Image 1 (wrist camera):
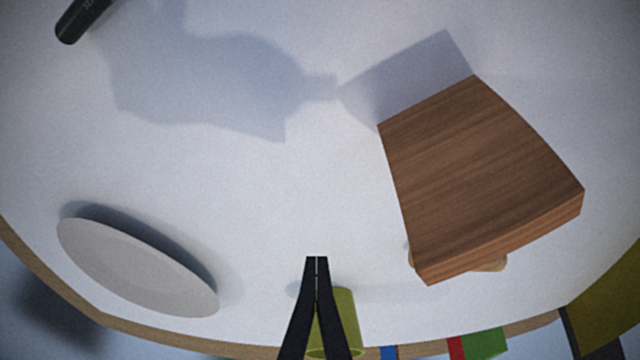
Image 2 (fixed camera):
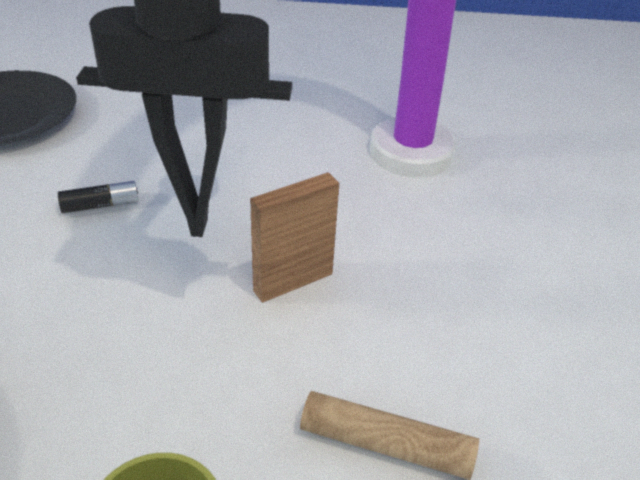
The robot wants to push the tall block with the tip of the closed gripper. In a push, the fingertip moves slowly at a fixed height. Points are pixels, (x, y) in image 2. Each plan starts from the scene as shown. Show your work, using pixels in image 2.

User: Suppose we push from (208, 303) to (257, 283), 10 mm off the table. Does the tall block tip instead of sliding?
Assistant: Center of mass: (294, 239)
The push is 10 mm up, and the edge of the base is 35 mm past the center of mass.
Tipping takes table friction over about 3.5, and most tables have less.
Answer: No

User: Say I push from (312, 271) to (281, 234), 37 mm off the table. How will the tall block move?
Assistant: Center of mass: (294, 239)
The push is 37 mm up, and the edge of the base is 8 mm past the center of mass.
Tipping takes table friction over about 0.2, and most tables have more.
Answer: It starts to tip over.
